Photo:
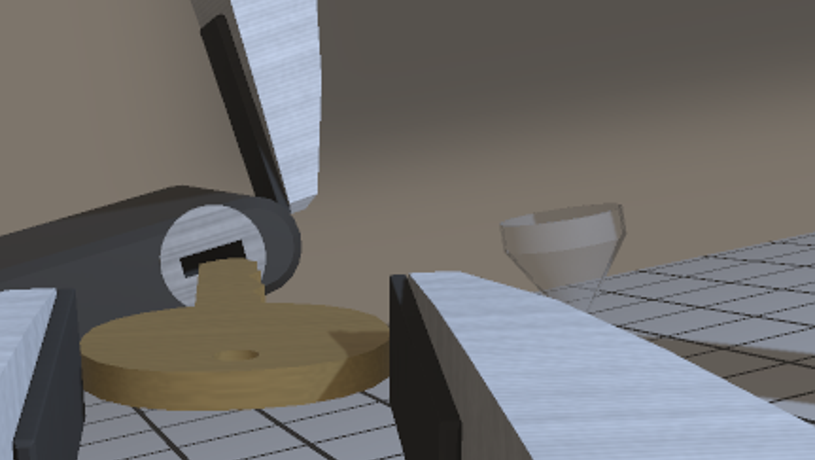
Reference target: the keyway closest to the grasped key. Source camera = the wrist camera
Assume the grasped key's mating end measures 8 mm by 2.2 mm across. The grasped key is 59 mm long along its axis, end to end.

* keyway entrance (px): (213,258)
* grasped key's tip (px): (233,267)
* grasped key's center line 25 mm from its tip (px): (234,308)
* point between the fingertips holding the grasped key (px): (235,346)
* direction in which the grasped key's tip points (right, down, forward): [-0.03, -0.15, 0.99]
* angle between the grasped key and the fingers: 10°
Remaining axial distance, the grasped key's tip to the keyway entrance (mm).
Unclear from nearly end-on: probably 0 to 17 mm. A side view would settle it.
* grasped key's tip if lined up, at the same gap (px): (231,266)
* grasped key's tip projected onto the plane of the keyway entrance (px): (214,260)
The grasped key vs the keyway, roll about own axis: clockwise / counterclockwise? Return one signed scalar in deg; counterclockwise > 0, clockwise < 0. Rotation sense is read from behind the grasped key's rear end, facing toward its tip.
-13
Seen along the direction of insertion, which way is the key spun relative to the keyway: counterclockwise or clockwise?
It's spun clockwise.
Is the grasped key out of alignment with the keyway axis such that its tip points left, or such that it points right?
right
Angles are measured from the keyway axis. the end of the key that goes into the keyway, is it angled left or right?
right
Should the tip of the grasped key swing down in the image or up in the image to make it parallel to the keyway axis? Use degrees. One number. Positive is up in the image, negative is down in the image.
-5
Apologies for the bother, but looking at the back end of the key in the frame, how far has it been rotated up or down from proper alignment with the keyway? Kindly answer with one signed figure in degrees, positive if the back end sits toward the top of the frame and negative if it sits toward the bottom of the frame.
-5°
